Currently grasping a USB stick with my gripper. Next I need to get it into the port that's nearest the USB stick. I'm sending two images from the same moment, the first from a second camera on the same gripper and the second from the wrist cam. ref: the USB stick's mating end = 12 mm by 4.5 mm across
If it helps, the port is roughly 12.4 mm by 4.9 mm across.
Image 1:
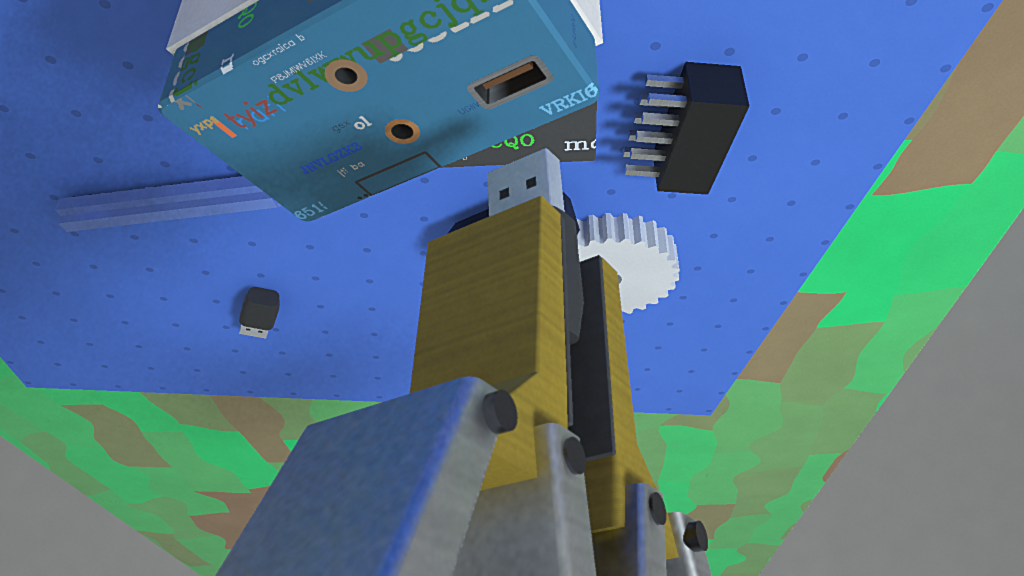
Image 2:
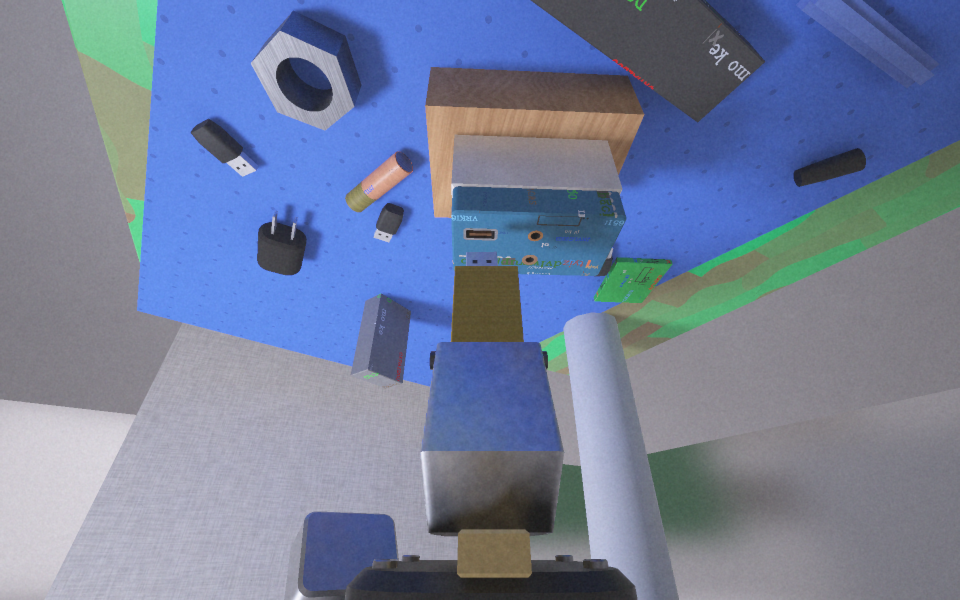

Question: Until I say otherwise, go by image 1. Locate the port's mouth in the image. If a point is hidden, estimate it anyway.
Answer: (509, 83)
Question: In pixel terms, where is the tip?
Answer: (522, 165)
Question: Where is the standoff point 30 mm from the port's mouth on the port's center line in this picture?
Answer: (509, 218)
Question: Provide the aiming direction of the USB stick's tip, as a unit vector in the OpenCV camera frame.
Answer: [-0.06, -0.90, 0.44]
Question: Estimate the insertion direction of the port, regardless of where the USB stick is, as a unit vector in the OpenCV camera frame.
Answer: [0.00, -0.84, 0.55]
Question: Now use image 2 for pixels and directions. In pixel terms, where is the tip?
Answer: (481, 255)
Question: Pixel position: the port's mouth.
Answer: (480, 234)
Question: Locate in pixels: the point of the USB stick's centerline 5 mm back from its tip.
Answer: (481, 264)
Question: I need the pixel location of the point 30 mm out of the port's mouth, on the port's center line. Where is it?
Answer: (480, 292)
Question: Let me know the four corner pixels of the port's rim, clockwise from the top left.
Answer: (466, 229), (495, 230), (494, 238), (465, 237)
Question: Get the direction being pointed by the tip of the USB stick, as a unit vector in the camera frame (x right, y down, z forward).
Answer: [-0.02, -0.76, 0.65]
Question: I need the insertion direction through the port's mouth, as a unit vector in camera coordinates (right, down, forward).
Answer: [0.00, -0.84, 0.55]
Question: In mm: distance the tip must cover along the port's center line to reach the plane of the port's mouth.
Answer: 15.6 mm
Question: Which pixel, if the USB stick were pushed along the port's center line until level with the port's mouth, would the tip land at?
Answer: (481, 226)
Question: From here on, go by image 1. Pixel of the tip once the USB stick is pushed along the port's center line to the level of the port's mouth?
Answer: (522, 99)
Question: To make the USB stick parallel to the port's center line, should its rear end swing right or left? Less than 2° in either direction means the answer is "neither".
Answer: Left
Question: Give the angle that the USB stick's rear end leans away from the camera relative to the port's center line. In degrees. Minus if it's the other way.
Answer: 6.9
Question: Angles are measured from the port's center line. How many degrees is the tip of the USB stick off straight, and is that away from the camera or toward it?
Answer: 6.9°, toward the camera
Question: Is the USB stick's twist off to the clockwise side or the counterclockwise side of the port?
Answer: counterclockwise
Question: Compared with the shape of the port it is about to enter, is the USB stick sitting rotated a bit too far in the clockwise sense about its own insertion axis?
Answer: No
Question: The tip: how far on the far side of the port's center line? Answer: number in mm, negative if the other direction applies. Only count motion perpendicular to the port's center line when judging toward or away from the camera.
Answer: 4.1
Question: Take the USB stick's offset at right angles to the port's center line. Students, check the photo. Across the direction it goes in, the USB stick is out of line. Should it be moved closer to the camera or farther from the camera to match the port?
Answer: Closer
